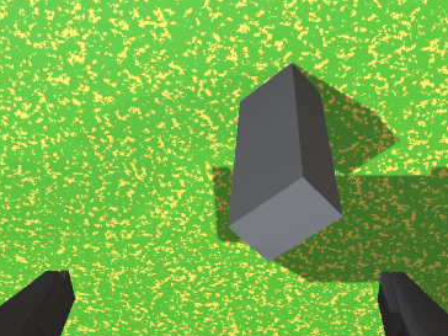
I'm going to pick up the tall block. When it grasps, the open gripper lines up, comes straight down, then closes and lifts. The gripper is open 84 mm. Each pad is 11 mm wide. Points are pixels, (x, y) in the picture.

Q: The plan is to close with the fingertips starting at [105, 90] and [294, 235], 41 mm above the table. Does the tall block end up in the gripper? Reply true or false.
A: false
